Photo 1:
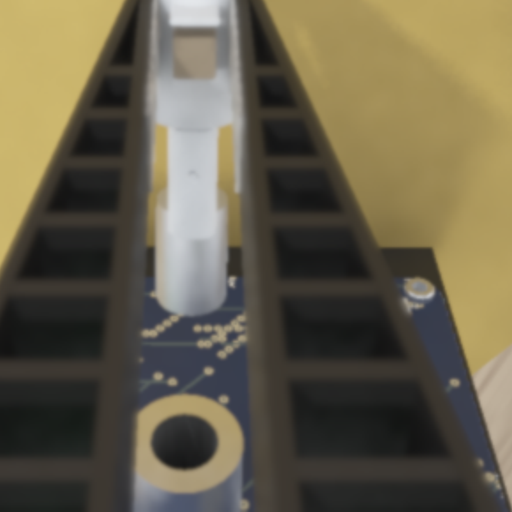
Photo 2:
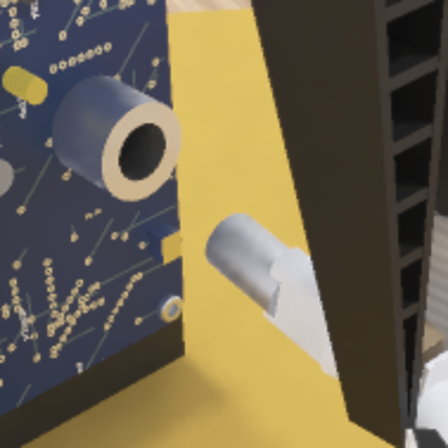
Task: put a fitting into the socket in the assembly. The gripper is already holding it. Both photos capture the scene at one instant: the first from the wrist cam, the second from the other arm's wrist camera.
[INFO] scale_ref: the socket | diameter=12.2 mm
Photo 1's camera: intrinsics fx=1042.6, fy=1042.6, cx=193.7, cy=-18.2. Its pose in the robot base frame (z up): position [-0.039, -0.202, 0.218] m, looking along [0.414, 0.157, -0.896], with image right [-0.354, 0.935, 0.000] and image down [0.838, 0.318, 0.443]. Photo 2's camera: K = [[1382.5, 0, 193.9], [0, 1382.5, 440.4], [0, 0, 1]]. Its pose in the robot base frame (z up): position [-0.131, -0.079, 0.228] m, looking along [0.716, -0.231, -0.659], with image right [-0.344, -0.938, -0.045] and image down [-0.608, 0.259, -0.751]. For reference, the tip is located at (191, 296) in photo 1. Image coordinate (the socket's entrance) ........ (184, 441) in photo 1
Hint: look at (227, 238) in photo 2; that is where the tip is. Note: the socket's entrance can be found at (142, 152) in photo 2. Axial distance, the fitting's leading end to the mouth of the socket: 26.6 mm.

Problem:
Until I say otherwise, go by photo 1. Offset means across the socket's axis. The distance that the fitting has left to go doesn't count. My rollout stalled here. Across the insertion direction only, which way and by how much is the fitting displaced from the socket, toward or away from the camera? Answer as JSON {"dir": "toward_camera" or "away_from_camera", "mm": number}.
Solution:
{"dir": "away_from_camera", "mm": 8}
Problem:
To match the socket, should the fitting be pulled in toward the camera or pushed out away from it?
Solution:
Pulled in
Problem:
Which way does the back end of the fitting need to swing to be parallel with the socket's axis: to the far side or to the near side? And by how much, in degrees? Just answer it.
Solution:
10.5° to the near side
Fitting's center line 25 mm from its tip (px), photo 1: (192, 164)
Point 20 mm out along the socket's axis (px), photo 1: (184, 358)
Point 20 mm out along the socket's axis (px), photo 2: (207, 189)
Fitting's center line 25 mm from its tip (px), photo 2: (316, 311)
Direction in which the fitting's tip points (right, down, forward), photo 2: [-0.64, -0.61, 0.46]
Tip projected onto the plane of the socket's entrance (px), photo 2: (140, 187)
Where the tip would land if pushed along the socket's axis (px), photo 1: (190, 406)
